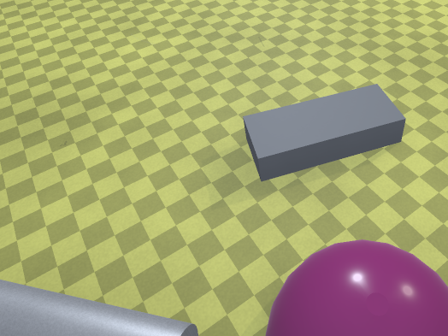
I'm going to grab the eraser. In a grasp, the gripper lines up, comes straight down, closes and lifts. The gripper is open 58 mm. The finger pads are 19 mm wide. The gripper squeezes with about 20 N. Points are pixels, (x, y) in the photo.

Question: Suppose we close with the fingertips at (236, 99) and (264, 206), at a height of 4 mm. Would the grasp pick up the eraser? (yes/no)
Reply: yes
